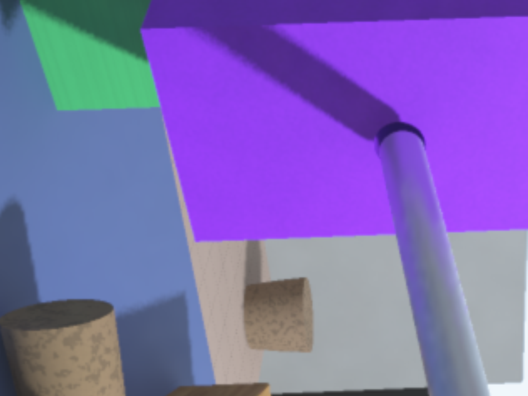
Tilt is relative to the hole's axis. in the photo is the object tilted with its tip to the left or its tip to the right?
left
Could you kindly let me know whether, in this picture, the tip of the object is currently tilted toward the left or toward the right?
The tip is tilted toward the left.
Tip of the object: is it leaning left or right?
Left.
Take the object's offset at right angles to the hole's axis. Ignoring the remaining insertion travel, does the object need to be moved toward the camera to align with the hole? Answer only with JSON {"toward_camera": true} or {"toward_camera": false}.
{"toward_camera": false}
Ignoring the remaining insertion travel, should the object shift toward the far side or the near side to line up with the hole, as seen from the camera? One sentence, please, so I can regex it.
It should shift toward the far side.
